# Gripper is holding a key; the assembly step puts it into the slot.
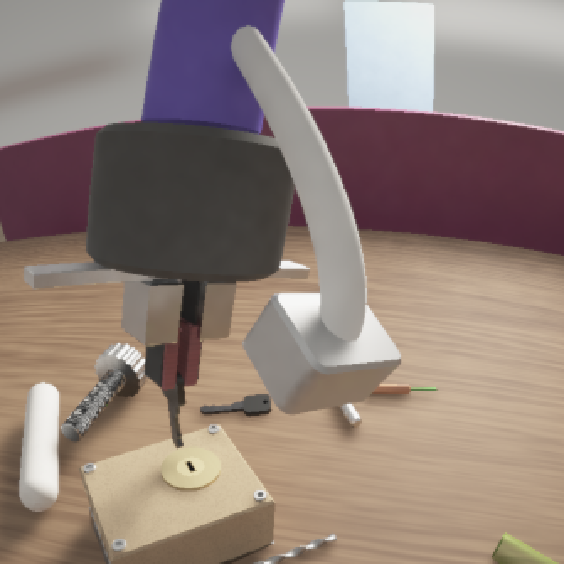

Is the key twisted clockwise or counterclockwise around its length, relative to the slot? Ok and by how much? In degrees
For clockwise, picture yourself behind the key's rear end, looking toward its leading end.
Can't tell exactly from this view: somewhere between 21.0° clockwise and 16.0° counterclockwise. I'd look again from closer, or from another side.
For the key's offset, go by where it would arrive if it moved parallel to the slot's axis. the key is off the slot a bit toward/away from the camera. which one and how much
away, 10.7 mm
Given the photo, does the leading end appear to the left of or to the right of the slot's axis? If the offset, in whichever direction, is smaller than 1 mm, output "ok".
left
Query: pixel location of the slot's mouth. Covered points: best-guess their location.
[190, 466]
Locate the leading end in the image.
[178, 446]
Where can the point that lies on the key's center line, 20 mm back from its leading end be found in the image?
[175, 416]
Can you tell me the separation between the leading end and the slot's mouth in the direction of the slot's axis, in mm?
4.9 mm
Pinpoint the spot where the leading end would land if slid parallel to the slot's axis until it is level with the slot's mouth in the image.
[179, 454]
